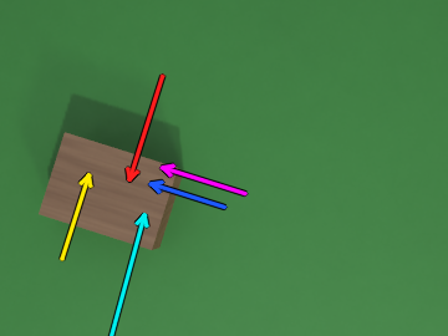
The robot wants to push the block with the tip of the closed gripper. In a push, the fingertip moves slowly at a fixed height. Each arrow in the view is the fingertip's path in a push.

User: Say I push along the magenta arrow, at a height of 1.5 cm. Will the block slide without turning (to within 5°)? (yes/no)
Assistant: no
